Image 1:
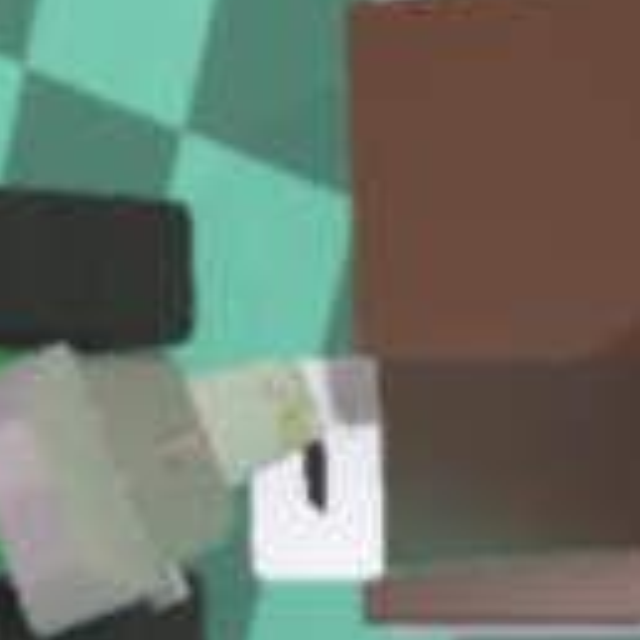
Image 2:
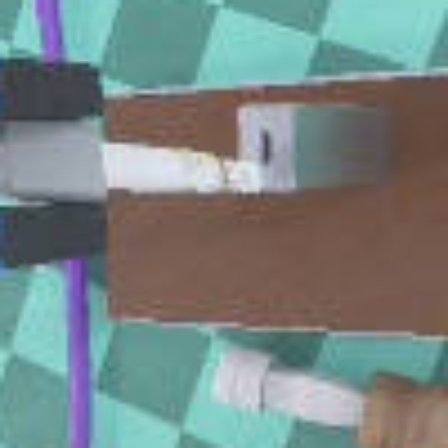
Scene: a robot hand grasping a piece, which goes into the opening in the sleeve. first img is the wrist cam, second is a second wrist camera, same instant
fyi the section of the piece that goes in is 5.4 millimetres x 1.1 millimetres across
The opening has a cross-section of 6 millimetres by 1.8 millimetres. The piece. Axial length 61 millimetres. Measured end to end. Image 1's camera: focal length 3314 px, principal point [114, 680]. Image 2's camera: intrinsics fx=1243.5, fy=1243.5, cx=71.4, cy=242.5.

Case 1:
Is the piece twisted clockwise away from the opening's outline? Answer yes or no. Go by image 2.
No
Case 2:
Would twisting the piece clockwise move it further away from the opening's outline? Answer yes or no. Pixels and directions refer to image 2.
No
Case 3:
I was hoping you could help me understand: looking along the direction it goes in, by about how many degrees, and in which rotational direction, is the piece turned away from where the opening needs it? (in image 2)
18° counterclockwise
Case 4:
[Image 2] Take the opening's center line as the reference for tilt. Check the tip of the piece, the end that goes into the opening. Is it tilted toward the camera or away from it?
Toward the camera
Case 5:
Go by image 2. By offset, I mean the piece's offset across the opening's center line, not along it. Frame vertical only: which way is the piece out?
Toward the bottom
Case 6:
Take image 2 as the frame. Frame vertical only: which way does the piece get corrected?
Toward the top
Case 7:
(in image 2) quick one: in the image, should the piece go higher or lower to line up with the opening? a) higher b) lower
a
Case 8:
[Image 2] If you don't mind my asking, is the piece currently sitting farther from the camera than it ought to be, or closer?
farther
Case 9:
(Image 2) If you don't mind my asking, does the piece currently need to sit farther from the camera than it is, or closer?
closer
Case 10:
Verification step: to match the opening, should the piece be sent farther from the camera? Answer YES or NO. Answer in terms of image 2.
NO
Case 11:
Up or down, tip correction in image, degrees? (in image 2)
Up 5°
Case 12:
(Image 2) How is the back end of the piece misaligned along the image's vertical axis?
Tilted up
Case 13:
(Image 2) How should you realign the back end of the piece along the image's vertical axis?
Tilt it down
